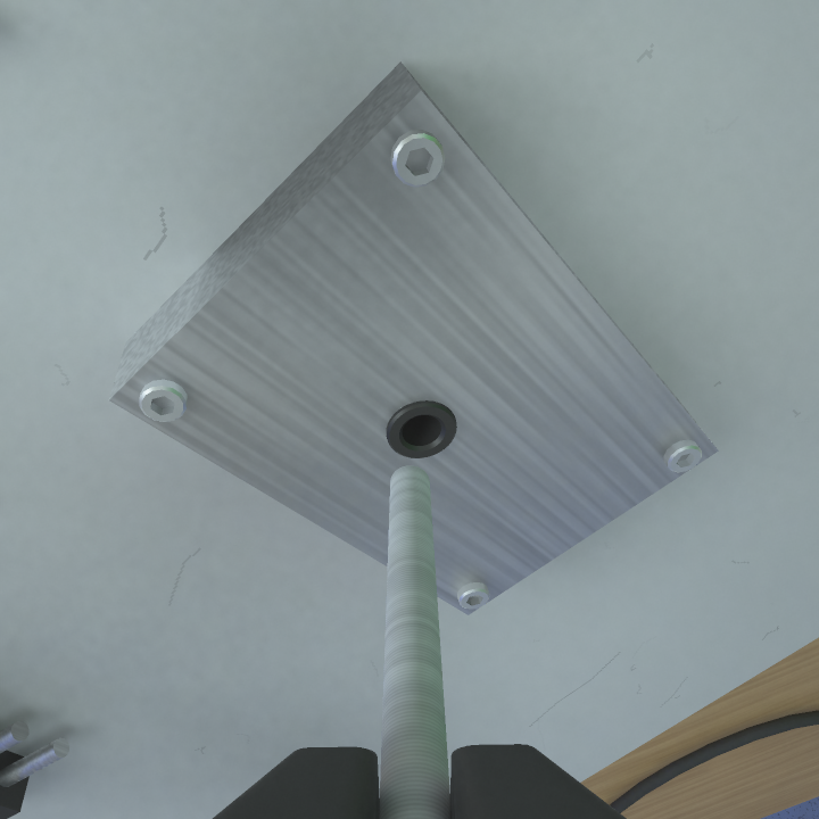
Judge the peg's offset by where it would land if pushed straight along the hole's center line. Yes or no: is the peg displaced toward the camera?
Yes
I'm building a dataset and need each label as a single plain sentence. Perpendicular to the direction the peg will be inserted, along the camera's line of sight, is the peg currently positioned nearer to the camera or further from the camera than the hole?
It is positioned nearer to the camera.
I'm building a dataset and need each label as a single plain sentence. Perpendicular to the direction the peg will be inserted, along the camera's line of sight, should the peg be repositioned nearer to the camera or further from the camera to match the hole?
It should be repositioned further from the camera.
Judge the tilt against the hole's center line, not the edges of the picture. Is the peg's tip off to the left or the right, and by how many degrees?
The right, 6°
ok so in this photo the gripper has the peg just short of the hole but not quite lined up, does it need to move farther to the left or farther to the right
farther to the right
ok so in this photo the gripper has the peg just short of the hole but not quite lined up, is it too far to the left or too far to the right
too far to the left
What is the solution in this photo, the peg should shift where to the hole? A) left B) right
B
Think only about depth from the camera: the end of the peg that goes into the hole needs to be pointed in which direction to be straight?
Toward the camera
